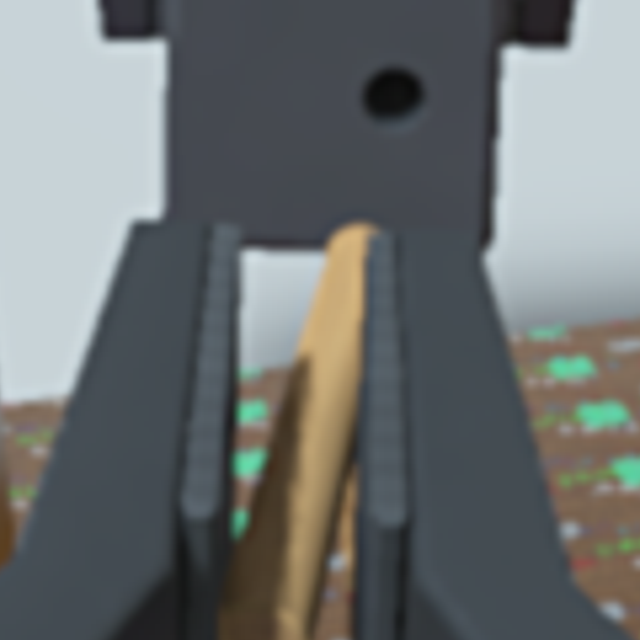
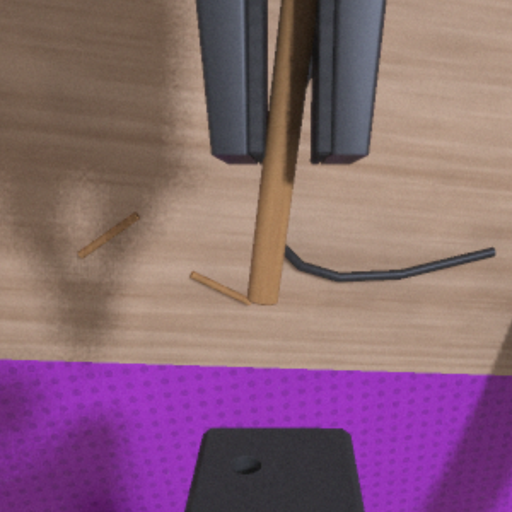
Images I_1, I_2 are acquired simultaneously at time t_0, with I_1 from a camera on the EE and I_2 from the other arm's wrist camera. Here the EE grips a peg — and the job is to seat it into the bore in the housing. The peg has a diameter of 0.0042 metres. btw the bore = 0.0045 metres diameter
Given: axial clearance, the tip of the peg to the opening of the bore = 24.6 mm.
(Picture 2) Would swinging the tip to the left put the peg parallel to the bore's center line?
no
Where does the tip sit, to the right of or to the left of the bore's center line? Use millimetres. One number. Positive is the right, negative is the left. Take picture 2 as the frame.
2.7
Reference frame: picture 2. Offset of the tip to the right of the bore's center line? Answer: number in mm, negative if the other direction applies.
2.7
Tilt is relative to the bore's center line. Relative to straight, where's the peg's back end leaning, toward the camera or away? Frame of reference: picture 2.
It's leaning away from the camera.
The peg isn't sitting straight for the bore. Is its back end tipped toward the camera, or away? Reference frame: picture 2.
Away
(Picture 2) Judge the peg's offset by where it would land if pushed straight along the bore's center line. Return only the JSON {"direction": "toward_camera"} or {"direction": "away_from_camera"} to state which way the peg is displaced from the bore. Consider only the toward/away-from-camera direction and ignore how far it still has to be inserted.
{"direction": "away_from_camera"}
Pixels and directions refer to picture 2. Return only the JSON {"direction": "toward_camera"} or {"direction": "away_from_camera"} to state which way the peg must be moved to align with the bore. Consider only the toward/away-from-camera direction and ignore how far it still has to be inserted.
{"direction": "toward_camera"}
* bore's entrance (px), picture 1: (394, 99)
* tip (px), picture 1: (362, 258)
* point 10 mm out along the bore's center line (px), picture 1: (399, 144)
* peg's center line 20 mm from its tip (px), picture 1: (317, 429)
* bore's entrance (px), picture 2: (245, 464)
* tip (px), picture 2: (262, 301)
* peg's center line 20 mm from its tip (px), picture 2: (281, 144)
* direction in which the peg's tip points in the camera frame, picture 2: [-0.13, 0.92, 0.37]
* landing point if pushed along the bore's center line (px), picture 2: (264, 457)
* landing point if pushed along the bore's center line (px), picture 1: (356, 127)
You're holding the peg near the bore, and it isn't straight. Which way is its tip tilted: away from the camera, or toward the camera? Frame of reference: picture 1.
toward
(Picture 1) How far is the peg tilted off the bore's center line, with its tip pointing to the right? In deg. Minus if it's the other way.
8
